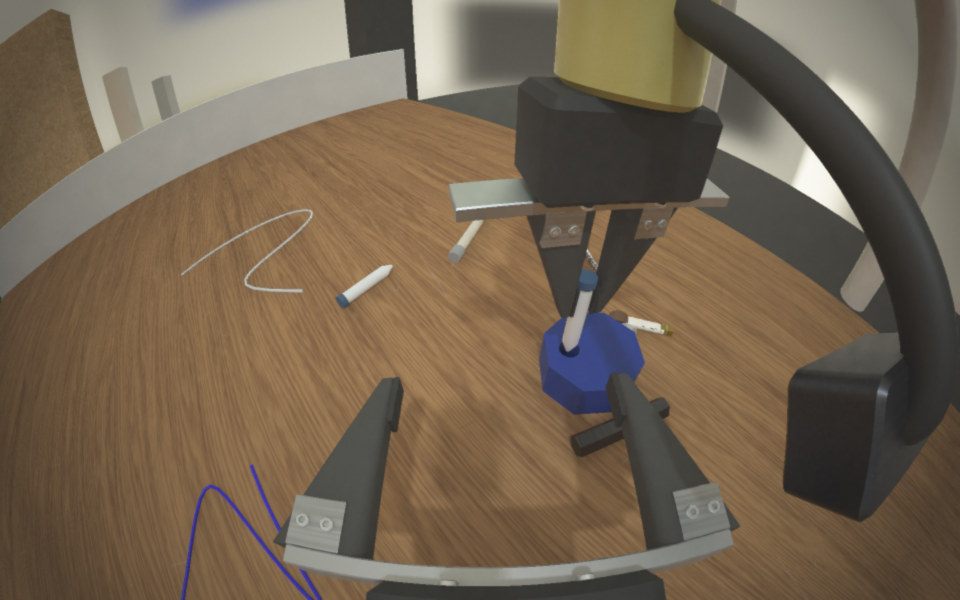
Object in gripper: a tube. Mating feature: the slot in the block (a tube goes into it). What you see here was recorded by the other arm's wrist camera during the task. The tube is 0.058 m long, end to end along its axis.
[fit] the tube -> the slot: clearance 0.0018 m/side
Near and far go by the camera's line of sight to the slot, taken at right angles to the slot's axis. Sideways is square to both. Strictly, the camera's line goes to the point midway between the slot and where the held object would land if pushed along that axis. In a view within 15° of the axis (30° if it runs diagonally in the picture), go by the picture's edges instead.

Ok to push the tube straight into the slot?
Yes. It's lined up and straight, so push it straight in.
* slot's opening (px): (569, 348)
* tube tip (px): (567, 349)
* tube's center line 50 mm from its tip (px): (583, 288)
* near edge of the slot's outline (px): (567, 357)
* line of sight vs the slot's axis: 40°
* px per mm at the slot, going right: 1.6
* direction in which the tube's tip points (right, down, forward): [0.01, 0.72, 0.69]
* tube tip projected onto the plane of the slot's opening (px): (567, 350)
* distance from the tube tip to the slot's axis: 1.4 mm
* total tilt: 0°
